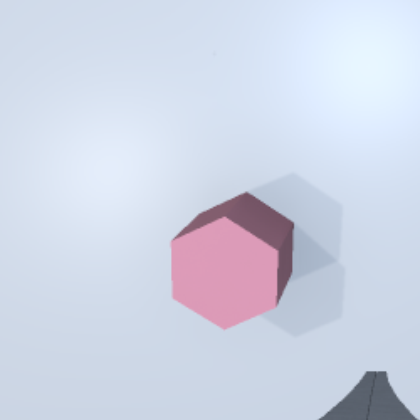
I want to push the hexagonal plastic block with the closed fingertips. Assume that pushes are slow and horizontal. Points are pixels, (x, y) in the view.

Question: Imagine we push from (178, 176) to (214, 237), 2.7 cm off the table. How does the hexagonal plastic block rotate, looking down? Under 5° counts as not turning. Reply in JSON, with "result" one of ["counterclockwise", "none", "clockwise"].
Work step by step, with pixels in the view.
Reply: In the view, it goes mostly down.
The center of mass is at (235, 258). Projected to the push's height, it's at (230, 266).
The push's line passes through the center of mass.
Pushing down, through the center of mass, slides it with almost no turn.
Answer: {"result": "none"}
